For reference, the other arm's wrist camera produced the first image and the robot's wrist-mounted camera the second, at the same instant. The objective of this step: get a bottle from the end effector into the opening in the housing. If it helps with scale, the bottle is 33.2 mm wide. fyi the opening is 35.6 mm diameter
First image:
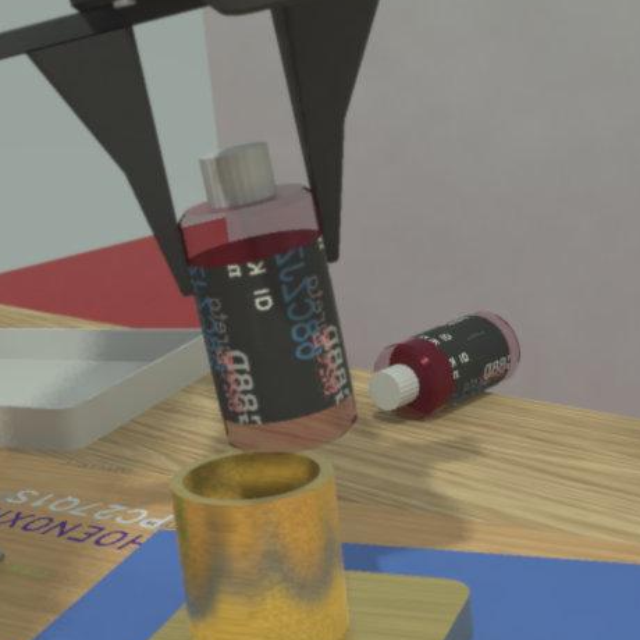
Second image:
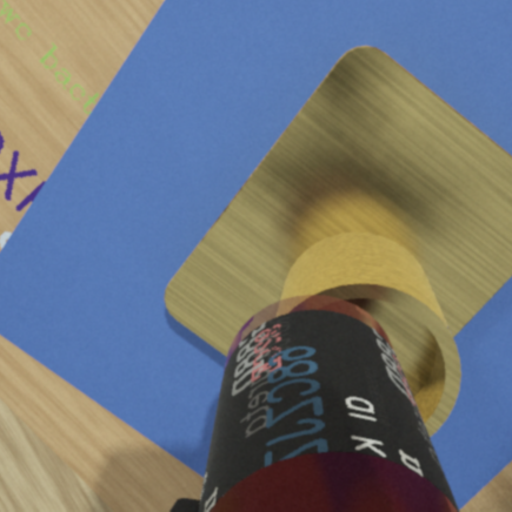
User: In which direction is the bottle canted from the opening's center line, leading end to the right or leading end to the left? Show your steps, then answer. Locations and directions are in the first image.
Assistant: Leading end at [293, 433]
50 mm back along its center line: [252, 242]
If it were straight, that would be at [272, 238]
The difference has a component of 20.4 px to the left
At about 4.17 px/mm, that's 20.4 / 4.17 = 4.9 mm
Its rear end leans asin(4.9 / 50) = 6° that way, so its leading end points to the right
So: right
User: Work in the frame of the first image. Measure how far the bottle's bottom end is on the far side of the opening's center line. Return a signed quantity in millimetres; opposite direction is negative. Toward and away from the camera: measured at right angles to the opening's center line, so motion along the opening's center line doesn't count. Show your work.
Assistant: The first image: leading end at [293, 433], opening at [250, 474]
The second image: leading end at [310, 370], opening at [361, 375]
Let g be the gap along the axis, d the offset away from the first image's camera, and s the offset to the right in the first image
s ≈ 11.8 mm
In the first image it looks 9.1 mm out along the axis: 0.94 g + 0.34 d - 0.01 s = 9.1
In the second image it looks -1.5 mm out along the axis: 0.47 g + 0.83 d - 0.3 s = -1.5
Solving: g = 11.2 mm, d = -3.9 mm
So: -3.9
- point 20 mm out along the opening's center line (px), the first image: [242, 401]
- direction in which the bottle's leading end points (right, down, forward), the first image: [0.24, 0.94, 0.24]
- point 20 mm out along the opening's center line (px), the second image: [365, 428]
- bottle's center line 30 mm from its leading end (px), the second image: [320, 470]
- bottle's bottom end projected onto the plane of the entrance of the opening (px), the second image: [313, 345]
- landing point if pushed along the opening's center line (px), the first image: [297, 475]
